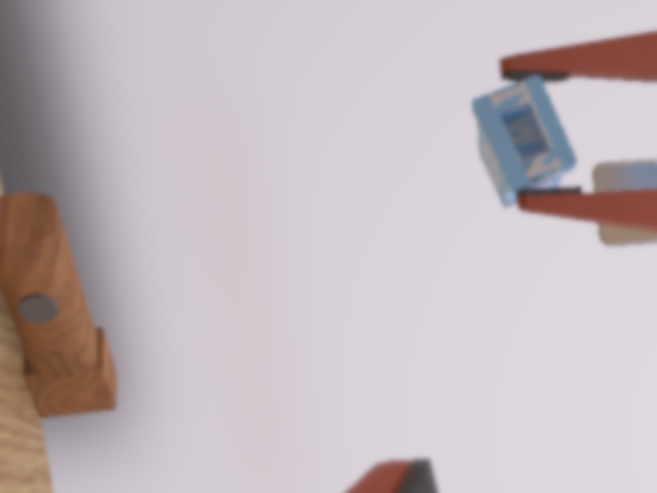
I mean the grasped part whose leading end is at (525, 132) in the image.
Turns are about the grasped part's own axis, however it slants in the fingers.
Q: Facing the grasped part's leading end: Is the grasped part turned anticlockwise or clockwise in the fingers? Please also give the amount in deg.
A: Anticlockwise, 17°
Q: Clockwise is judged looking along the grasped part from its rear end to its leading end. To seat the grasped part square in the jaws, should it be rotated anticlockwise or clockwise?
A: Anticlockwise
